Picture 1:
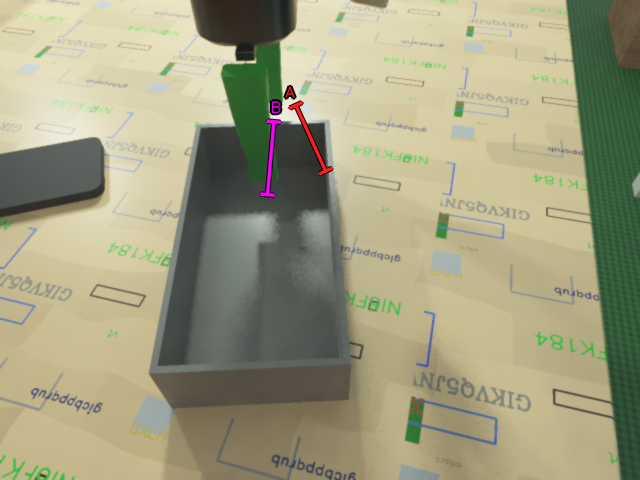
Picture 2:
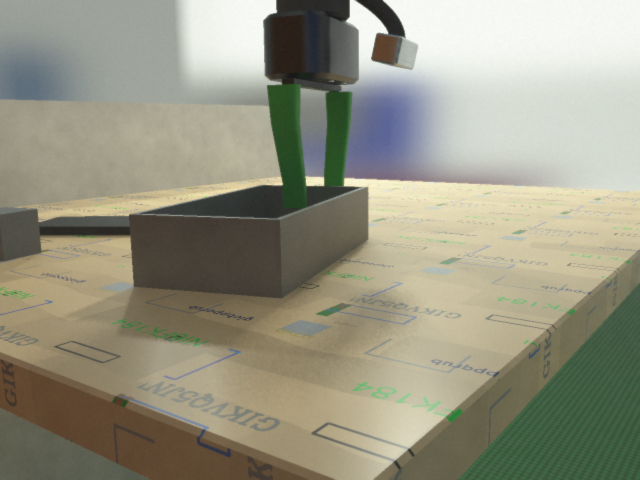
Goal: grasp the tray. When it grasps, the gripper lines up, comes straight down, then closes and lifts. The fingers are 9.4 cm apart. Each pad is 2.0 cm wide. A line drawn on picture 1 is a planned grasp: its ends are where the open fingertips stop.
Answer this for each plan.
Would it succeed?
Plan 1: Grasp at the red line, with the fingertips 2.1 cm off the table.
No
